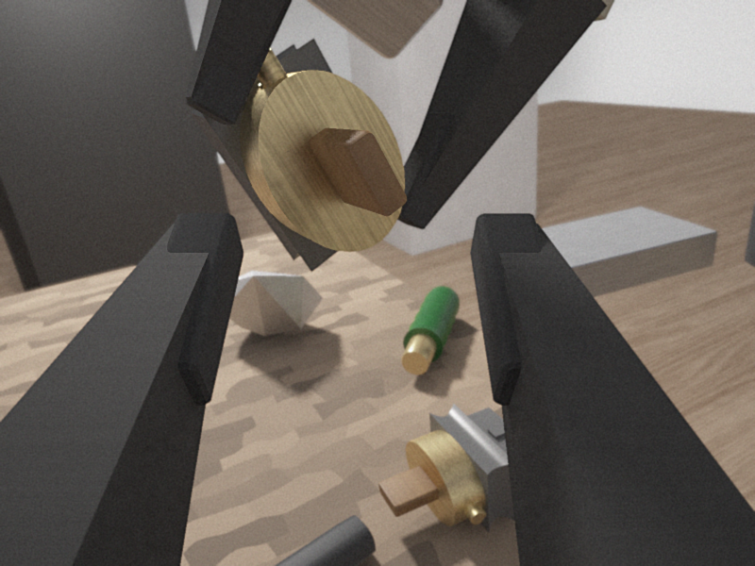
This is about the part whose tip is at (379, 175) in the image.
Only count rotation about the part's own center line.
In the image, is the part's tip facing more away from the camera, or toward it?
toward

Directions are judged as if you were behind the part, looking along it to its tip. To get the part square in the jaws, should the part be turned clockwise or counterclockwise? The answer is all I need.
clockwise
